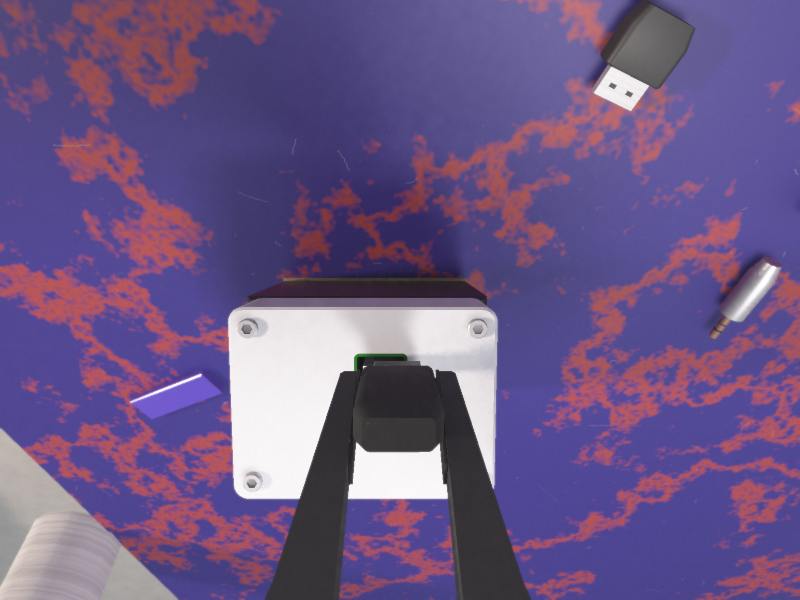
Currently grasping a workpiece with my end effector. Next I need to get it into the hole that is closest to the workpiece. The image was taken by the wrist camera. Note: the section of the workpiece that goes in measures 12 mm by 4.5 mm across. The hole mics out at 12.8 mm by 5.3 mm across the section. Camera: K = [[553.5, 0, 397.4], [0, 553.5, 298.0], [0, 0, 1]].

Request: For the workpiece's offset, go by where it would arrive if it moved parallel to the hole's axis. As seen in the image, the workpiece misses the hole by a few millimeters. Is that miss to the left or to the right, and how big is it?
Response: To the right, 4.4 mm
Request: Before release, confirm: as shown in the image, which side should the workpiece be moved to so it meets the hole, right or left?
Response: Left
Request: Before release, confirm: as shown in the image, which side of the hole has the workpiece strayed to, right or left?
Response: Right
